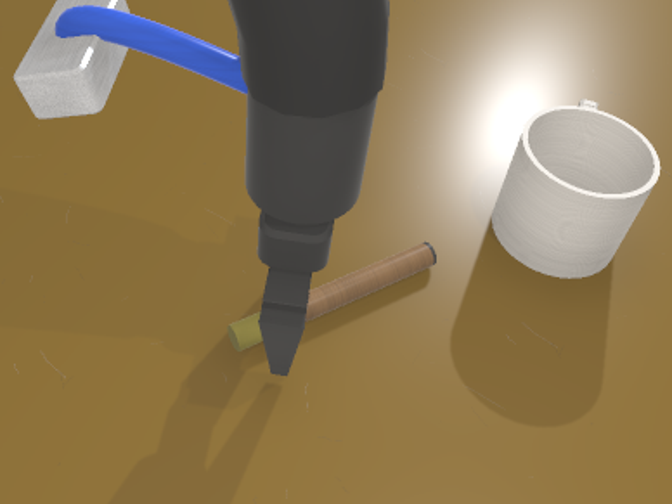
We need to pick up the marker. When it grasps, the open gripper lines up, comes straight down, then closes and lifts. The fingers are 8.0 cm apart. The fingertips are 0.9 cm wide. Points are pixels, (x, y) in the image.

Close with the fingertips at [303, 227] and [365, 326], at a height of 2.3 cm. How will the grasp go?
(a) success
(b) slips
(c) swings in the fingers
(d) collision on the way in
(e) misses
e
